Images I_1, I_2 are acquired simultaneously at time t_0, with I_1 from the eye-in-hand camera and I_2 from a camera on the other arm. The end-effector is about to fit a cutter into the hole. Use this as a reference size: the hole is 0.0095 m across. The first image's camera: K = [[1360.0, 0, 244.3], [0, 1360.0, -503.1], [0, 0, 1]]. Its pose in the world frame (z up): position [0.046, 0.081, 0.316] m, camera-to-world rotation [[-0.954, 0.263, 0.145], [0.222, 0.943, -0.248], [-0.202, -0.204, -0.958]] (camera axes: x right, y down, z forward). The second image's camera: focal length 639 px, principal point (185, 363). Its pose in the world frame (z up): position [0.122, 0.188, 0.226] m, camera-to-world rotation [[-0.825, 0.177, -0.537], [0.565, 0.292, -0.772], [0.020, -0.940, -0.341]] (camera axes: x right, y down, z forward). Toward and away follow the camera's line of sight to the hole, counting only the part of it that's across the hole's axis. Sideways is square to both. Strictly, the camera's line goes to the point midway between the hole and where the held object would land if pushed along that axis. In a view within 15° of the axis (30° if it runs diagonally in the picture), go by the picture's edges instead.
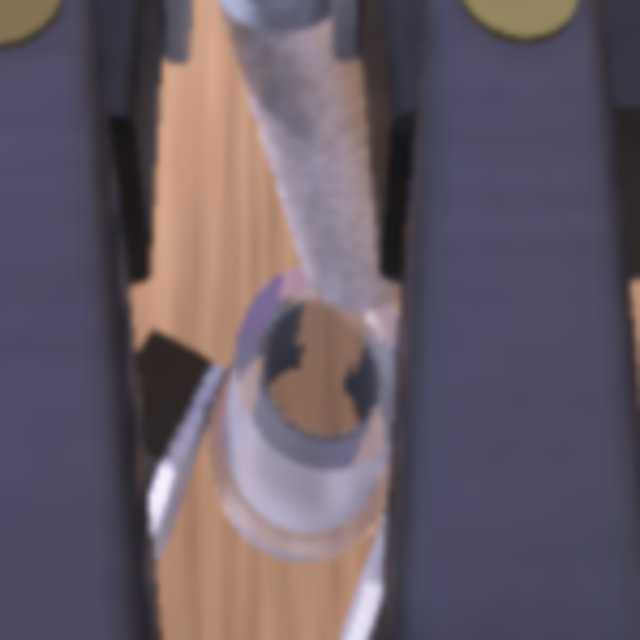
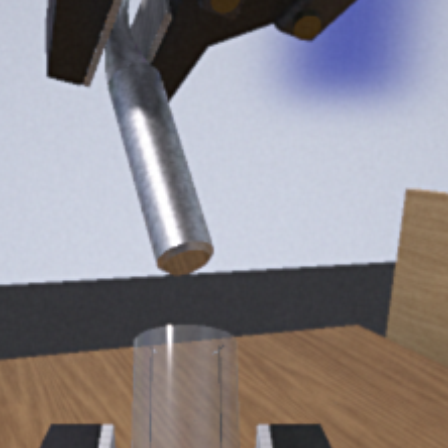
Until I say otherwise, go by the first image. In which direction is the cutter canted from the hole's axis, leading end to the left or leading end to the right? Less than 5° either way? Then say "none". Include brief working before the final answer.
Leading end at (362, 251)
20 mm back along its center line: (323, 100)
If it were straight, that would be at (395, 136)
The difference has a component of 80.2 px to the left
At about 16.05 px/mm, that's 80.2 / 16.05 = 5.0 mm
Its tail end leans asin(5.0 / 20) = 14° that way, so its leading end points to the right
Answer: Right

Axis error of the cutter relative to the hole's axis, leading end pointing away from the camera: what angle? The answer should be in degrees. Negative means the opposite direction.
-2

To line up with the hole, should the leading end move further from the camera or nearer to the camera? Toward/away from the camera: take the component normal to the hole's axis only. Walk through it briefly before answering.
The first image: leading end at (362, 251), hole at (325, 361)
The second image: leading end at (186, 262), hole at (185, 343)
Let g be the gap along the axis, d the offset away from the first image's camera, and s the offset to the right in the first image
s ≈ 0.5 mm
In the first image it looks 7.4 mm out along the axis: 0.28 g + 0.96 d - 0.01 s = 7.4
In the second image it looks 12.1 mm out along the axis: 0.94 g - 0.34 d - 0.03 s = 12.1
Solving: g = 14.2 mm, d = 3.6 mm
Answer: Nearer
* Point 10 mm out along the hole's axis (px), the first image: (336, 319)
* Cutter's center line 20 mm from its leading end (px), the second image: (155, 154)
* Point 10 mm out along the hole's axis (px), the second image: (185, 277)
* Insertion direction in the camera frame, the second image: [0.00, 0.95, -0.31]
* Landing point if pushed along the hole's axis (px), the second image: (187, 352)
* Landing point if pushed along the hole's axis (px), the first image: (344, 316)

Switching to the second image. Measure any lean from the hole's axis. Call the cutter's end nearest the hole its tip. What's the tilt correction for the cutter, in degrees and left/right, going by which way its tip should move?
15° left
